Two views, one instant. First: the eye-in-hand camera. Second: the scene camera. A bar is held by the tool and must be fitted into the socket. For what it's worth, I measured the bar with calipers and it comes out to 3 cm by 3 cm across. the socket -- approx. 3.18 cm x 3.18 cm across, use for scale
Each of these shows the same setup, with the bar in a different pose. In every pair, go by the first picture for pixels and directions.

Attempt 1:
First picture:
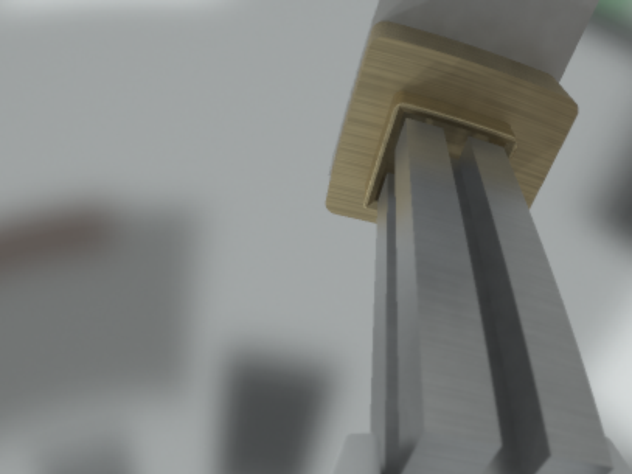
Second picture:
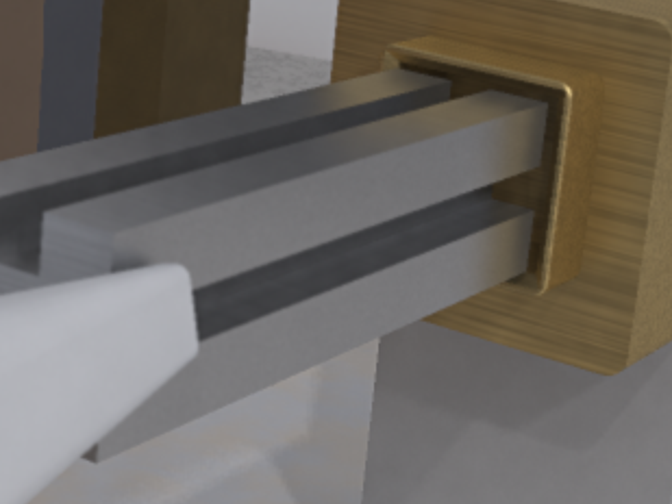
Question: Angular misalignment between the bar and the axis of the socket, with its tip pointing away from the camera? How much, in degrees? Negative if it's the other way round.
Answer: 0
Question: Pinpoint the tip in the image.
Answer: [439, 174]
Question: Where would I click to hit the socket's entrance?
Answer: [439, 173]
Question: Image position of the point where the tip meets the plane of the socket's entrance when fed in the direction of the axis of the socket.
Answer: [438, 174]

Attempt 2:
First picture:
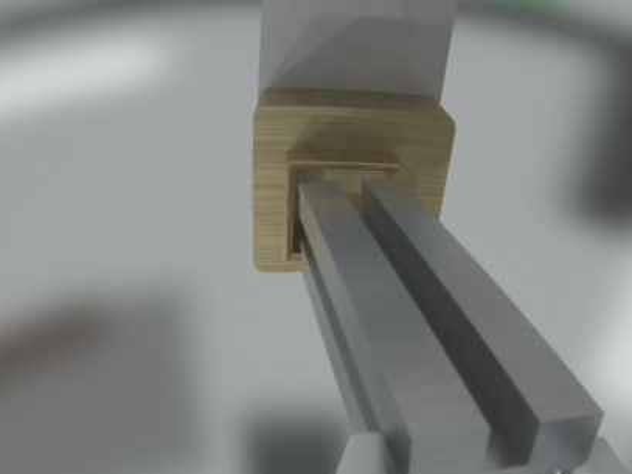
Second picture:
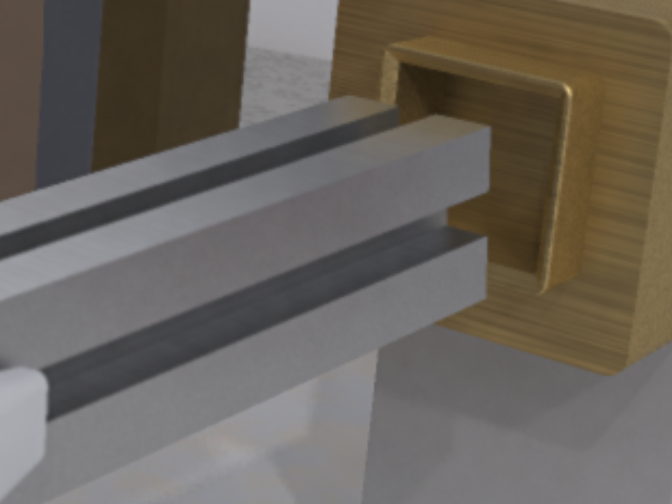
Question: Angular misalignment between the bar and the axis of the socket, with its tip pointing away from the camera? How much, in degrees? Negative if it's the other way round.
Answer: 4
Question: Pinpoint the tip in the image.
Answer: [348, 225]
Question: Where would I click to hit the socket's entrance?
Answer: [341, 215]
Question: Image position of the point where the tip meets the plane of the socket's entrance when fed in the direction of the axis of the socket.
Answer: [345, 208]

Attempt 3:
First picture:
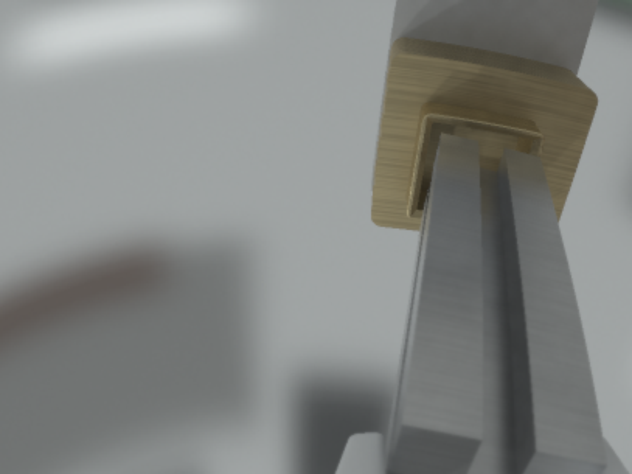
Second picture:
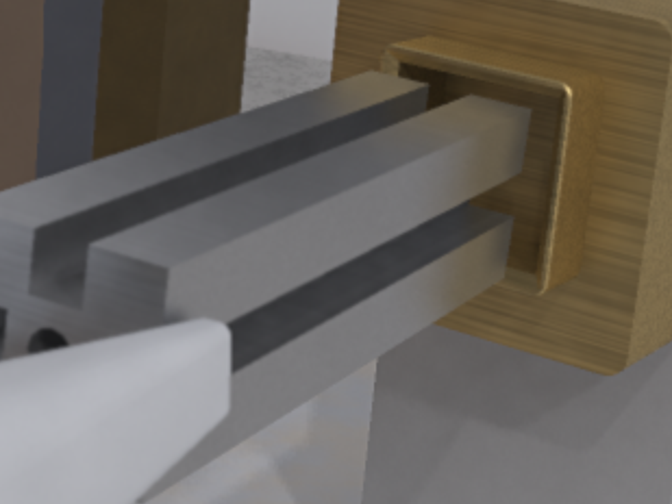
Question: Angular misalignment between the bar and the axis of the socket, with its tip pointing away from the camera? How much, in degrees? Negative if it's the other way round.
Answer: 2
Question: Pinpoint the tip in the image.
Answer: [479, 187]
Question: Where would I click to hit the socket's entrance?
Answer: [474, 177]
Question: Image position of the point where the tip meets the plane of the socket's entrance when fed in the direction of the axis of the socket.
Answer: [476, 178]
